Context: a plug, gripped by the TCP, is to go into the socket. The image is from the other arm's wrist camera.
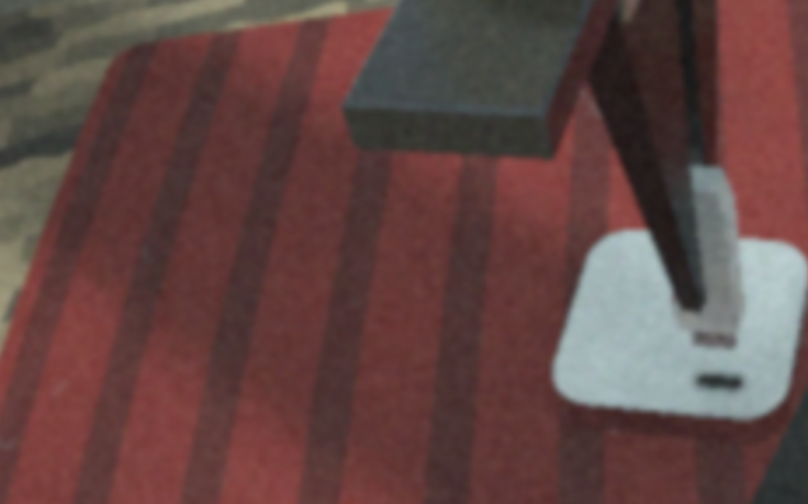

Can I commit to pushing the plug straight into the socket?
Yes. It's lined up and straight, so guide it straight in.
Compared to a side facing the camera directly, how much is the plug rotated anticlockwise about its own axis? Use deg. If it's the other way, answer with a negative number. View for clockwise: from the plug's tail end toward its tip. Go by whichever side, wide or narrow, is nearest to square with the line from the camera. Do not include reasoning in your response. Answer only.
-16.8
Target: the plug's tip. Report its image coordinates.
(714, 343)
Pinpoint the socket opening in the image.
(720, 381)
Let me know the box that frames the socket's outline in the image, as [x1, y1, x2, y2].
[696, 373, 743, 390]
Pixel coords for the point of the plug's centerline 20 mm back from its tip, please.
(704, 268)
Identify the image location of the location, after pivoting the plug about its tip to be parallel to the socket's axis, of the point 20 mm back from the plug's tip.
(704, 268)
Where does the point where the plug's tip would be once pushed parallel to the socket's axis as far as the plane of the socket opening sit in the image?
(720, 381)
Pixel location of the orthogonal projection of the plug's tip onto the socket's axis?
(714, 343)
